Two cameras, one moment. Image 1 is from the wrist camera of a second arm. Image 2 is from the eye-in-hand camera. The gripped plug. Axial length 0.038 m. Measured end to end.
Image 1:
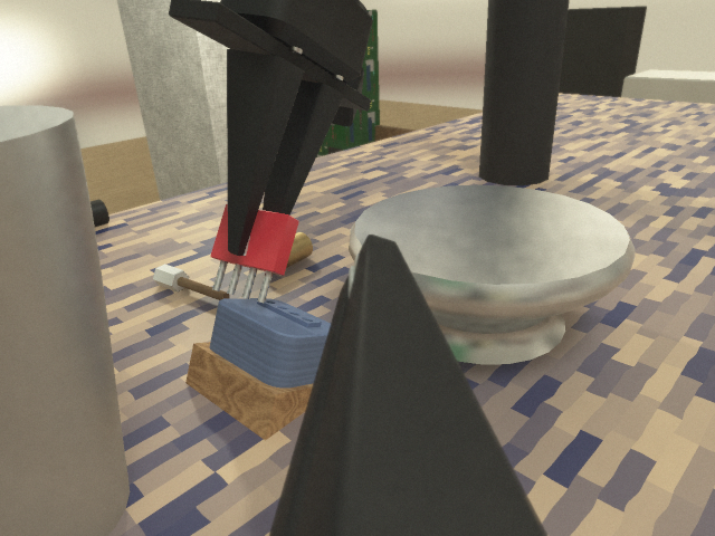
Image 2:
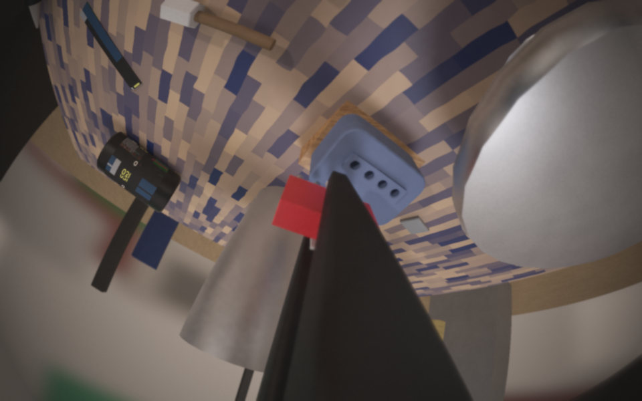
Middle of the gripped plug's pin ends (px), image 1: (237, 296)
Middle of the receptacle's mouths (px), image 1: (288, 310)
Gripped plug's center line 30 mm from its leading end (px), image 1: (257, 229)
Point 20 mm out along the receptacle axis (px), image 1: (298, 265)
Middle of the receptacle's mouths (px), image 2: (376, 180)
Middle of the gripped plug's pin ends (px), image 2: (325, 187)
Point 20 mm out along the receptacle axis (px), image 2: (384, 208)
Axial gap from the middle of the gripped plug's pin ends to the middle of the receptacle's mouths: 1 mm
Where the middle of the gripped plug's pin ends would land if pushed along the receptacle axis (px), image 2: (325, 185)
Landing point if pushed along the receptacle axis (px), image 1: (237, 299)

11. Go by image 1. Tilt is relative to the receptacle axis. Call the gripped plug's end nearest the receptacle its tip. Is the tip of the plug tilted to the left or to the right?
The tip is tilted to the left.

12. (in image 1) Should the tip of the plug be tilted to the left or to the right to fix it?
The tip should be tilted to the right.

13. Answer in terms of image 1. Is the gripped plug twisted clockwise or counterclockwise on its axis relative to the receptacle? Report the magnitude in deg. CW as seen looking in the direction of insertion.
Counterclockwise, 14 deg

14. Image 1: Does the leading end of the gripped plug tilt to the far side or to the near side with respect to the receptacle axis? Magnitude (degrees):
Near side, 14 deg

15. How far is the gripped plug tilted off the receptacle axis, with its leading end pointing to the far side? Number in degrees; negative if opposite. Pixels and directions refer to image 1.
-14

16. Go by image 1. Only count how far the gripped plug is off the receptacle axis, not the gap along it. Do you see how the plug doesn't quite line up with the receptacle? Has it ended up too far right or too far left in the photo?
It's ended up too far left.

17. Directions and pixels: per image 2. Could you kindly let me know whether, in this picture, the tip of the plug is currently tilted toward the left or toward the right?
The tip is tilted toward the left.

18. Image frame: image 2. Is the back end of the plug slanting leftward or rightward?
It slants rightward.
